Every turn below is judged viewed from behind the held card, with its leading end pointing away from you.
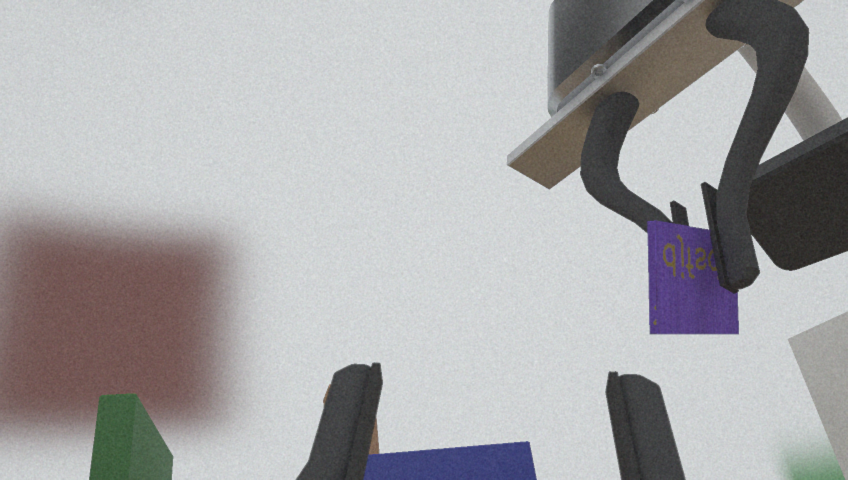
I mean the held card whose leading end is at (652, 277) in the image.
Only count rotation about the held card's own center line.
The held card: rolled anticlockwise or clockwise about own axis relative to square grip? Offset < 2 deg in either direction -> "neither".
Anticlockwise
